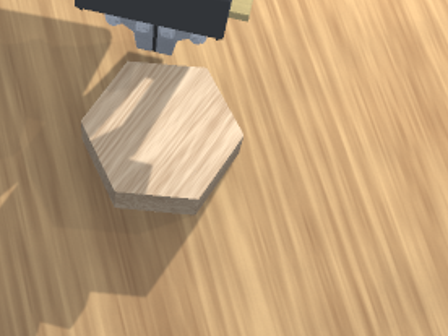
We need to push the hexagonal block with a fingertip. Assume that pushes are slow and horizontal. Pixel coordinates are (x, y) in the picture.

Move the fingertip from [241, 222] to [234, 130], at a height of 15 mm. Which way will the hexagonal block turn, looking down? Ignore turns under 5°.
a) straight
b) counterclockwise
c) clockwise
b
